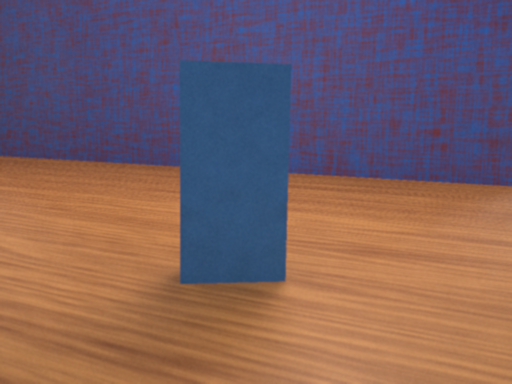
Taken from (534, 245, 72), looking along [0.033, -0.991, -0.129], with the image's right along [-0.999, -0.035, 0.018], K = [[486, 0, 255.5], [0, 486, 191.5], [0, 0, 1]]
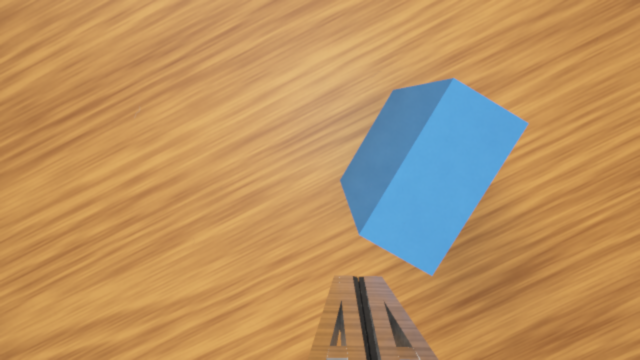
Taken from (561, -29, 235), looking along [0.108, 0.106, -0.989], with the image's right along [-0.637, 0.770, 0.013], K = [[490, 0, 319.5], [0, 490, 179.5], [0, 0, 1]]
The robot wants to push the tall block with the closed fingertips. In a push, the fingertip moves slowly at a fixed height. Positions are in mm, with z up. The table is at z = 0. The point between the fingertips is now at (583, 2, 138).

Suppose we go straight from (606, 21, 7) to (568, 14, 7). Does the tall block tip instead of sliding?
No.
